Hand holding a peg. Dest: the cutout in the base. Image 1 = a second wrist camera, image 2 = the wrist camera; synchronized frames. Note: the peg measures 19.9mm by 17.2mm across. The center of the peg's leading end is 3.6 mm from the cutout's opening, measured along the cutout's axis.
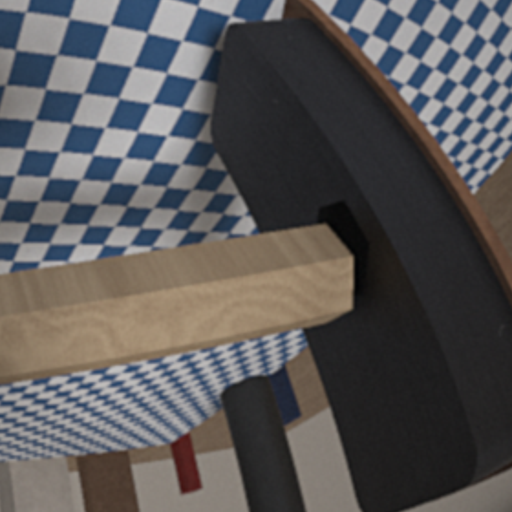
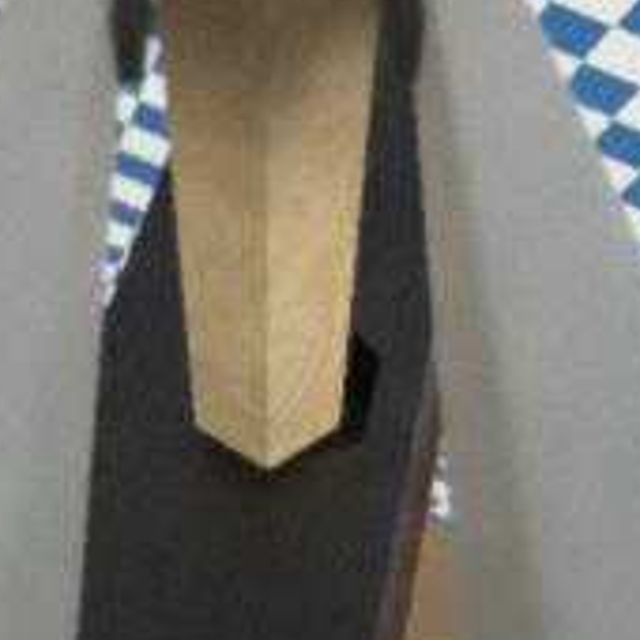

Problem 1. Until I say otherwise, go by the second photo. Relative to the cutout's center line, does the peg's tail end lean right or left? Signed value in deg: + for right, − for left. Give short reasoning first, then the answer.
Leading end at x=267, y=382
50 mm back along its center line: x=267, y=162
If it were straight, that would be at x=229, y=154
The difference has a component of 36.5 px right
At about 10.33 px/mm, that's 36.5 / 10.33 = 3.5 mm
Its tail end leans asin(3.5 / 50) = 4° that way, so its leading end points left
Final answer: 4
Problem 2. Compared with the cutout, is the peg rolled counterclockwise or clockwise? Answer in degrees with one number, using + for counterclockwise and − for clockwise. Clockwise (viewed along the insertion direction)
16
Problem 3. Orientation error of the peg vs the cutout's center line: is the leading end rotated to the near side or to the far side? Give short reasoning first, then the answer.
Leading end at x=267, y=382
50 mm back along its center line: x=267, y=162
If it were straight, that would be at x=229, y=154
The difference has a component of 12.9 px to the near side
At about 9.02 px/mm, that's 12.9 / 9.02 = 1.4 mm
Its tail end leans asin(1.4 / 50) = 2° that way, so its leading end points to the far side
Final answer: Far side
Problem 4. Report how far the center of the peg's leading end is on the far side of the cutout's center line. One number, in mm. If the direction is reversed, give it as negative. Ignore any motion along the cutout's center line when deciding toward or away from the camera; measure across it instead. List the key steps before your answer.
The second photo: leading end at x=267, y=382, cutout at x=302, y=380
The first photo: leading end at x=326, y=274, cutout at x=340, y=249
Let g be the gap along the axis, d the offset away from the second photo's camera, and s the offset to the right in the second photo
s ≈ -4.4 mm
In the second photo it looks 0.3 mm out along the axis: 0.4 g + 0.91 d + 0.03 s = 0.3
In the first photo it looks 4.0 mm out along the axis: 0.82 g + 0.45 d - 0.35 s = 4.0
Solving: g = 3.6 mm, d = -1.1 mm
Final answer: -1.1
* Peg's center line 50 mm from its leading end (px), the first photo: x=99, y=315
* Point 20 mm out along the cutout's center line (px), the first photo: x=260, y=267
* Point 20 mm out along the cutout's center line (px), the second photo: x=293, y=303
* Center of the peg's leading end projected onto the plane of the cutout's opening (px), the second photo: x=269, y=395
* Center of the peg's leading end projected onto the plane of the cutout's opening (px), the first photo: x=339, y=270
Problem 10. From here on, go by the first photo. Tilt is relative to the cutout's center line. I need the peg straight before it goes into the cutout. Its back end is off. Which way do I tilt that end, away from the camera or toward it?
Away from the camera.
